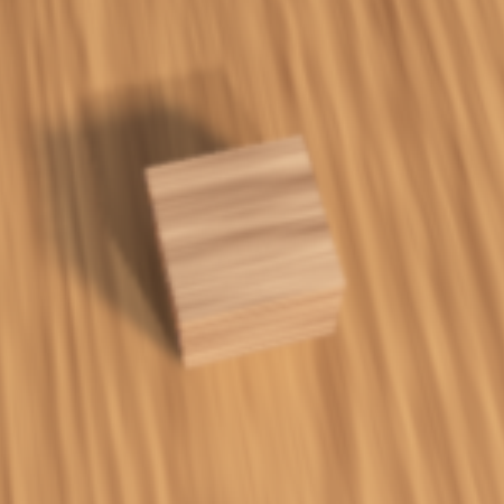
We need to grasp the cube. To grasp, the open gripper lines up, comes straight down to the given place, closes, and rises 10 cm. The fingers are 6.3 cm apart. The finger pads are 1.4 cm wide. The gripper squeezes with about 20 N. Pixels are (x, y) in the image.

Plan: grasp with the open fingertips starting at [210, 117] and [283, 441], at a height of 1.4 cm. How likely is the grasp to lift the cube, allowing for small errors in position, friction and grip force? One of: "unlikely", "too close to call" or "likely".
likely
